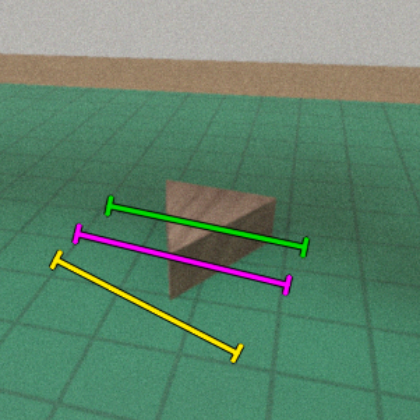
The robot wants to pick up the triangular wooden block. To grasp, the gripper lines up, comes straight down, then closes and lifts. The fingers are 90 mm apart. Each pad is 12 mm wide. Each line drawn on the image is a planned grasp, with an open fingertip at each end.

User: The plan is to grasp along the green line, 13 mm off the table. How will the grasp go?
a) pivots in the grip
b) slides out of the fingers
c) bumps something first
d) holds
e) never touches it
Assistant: d
